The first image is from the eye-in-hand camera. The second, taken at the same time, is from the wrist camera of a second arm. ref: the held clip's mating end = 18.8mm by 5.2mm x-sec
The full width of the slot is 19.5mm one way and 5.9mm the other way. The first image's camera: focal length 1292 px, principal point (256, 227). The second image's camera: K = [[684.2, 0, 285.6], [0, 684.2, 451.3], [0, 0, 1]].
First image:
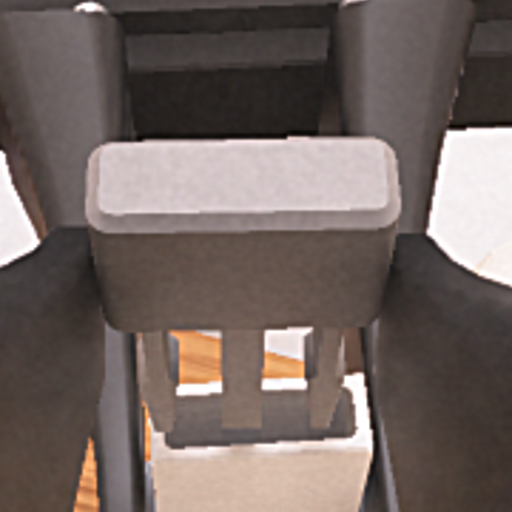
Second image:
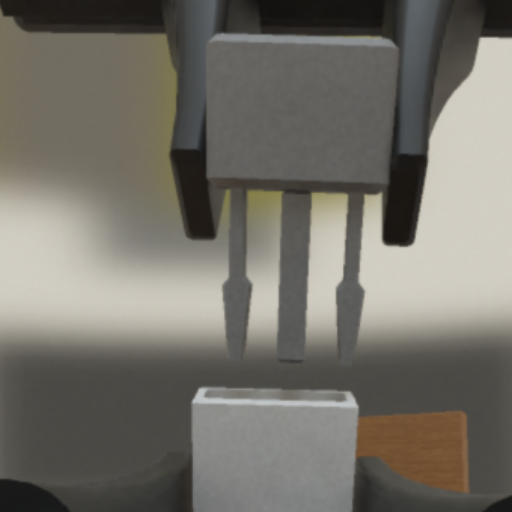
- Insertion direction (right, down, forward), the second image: [-0.03, 0.95, 0.30]
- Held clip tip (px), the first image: (241, 405)
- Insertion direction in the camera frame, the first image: [-0.02, 0.54, 0.84]
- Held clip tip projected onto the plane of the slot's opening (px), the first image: (240, 426)
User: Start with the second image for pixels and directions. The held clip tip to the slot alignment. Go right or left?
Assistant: Left
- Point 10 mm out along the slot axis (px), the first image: (262, 373)
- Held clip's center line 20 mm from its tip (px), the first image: (242, 303)
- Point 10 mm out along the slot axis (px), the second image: (277, 322)
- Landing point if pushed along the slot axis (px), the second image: (289, 394)
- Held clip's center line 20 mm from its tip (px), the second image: (296, 205)
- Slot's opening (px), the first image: (259, 416)
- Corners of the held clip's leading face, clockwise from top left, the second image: (231, 354), (351, 359), (353, 365), (227, 360)
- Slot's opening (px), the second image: (275, 395)
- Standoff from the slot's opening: 4.9 mm
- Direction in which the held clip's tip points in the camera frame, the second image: [-0.04, 0.95, 0.31]
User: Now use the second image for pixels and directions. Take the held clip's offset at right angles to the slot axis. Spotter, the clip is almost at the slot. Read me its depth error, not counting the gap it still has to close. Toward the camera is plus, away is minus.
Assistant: -0.9 mm
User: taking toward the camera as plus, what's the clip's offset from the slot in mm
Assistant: -0.9 mm
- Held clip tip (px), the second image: (290, 359)
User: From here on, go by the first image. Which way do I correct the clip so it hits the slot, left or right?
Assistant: right
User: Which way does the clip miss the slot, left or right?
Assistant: left
